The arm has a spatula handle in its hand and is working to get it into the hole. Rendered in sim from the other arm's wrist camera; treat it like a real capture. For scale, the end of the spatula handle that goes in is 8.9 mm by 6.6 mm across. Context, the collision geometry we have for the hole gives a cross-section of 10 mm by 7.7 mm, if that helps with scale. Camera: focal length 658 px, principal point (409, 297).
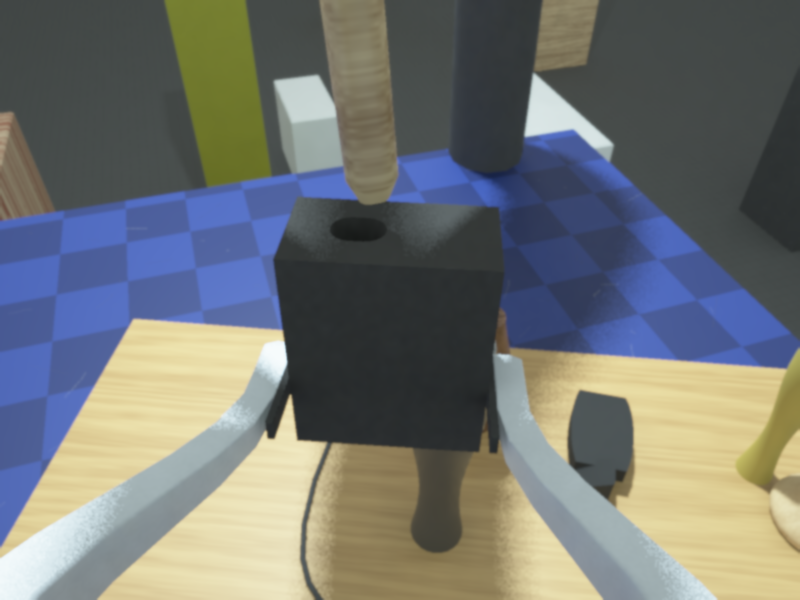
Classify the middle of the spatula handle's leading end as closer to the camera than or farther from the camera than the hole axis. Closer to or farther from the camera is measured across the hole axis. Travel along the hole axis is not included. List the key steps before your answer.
Leading end at (374, 197), hole at (358, 229)
Gap along the axis ≈ 5.7 mm
Pushed straight in, it lands at (374, 226)
Its miss has a component of 2.9 px farther from the camera
Scale that way ≈ 3.1 px/mm
Offset = 2.9 / 3.1 = 0.9 mm
=> Farther

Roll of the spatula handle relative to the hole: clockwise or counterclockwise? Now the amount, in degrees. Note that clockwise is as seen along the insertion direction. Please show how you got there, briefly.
Across its leading end, its midline runs from (358, 200) to (389, 194)
Matched to the hole, that would run from (358, 197) to (389, 197)
So it's rolled about 17° counterclockwise
=> Counterclockwise, 17°

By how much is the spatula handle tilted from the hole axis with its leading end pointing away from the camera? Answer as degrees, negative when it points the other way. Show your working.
Leading end at (374, 197)
20 mm back along its center line: (361, 83)
If it were straight, that would be at (372, 81)
The difference has a component of 0.7 px closer to the camera
At about 2.45 px/mm, that's 0.7 / 2.45 = 0.3 mm
Its rear end leans asin(0.3 / 20) = 1° that way, so its leading end points farther from the camera
=> 1

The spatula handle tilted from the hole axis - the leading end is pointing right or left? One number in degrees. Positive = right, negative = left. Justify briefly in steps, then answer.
Leading end at (374, 197)
20 mm back along its center line: (361, 83)
If it were straight, that would be at (372, 81)
The difference has a component of 11.5 px left
At about 6.63 px/mm, that's 11.5 / 6.63 = 1.7 mm
Its rear end leans asin(1.7 / 20) = 5° that way, so its leading end points right
=> 5

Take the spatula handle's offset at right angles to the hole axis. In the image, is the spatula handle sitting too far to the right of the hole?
Yes

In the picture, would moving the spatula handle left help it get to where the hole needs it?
Yes
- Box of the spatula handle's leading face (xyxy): [358, 190, 389, 204]
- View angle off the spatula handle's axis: 59°
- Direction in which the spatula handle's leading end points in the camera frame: [0.06, 0.77, 0.64]
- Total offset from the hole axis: 3.0 mm
